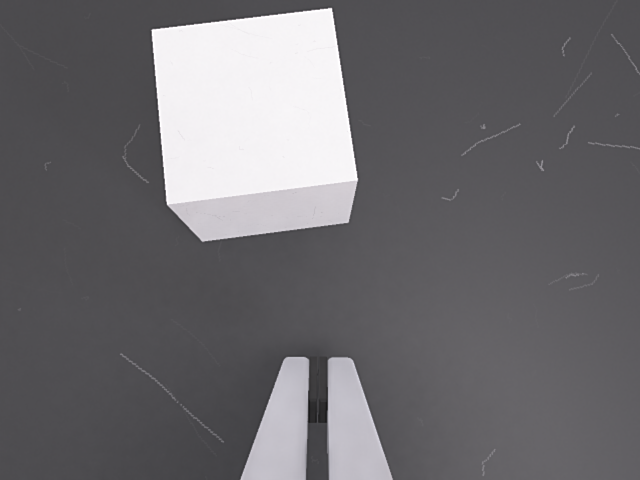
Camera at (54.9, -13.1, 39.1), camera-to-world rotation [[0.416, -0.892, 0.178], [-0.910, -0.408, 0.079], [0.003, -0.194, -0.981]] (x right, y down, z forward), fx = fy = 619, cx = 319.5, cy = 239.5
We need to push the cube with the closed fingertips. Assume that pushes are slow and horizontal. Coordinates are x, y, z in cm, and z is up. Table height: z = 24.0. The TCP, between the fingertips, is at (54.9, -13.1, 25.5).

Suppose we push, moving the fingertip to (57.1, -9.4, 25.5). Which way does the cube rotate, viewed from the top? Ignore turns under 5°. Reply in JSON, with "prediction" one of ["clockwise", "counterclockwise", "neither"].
{"prediction": "clockwise"}

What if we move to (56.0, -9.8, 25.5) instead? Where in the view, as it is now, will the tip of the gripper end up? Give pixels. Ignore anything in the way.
(204, 256)

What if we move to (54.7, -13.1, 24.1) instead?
(316, 371)
